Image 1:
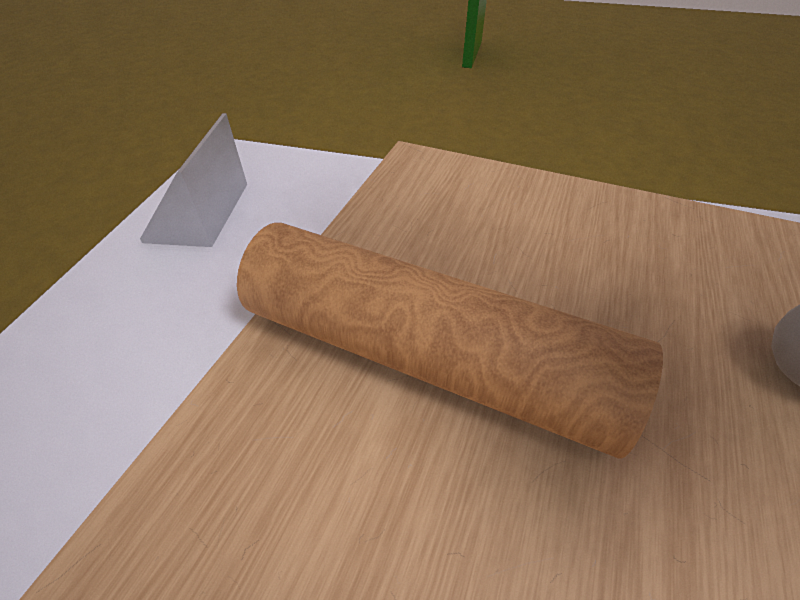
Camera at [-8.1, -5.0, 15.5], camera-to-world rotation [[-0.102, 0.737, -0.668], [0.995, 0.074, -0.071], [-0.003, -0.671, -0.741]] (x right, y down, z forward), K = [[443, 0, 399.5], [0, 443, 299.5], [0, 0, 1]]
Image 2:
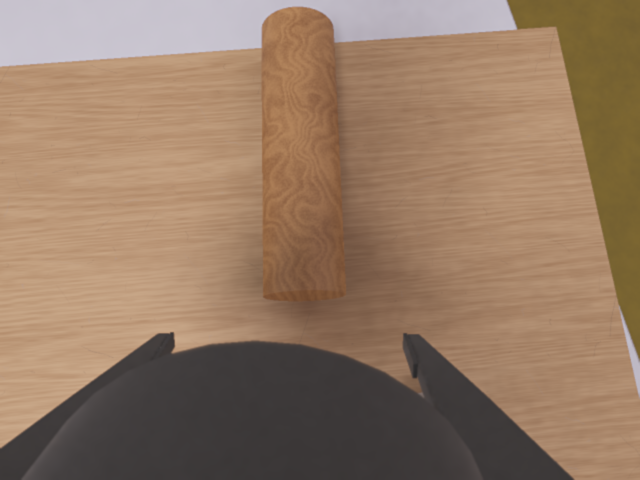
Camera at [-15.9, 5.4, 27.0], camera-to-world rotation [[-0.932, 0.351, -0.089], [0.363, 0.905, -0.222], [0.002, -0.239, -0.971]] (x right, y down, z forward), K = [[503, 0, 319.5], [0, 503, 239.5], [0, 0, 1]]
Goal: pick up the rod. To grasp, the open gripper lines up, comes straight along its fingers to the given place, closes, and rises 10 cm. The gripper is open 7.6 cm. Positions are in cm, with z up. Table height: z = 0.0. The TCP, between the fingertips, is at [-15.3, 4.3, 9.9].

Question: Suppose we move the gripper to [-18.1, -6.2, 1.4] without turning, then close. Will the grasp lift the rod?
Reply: Yes.
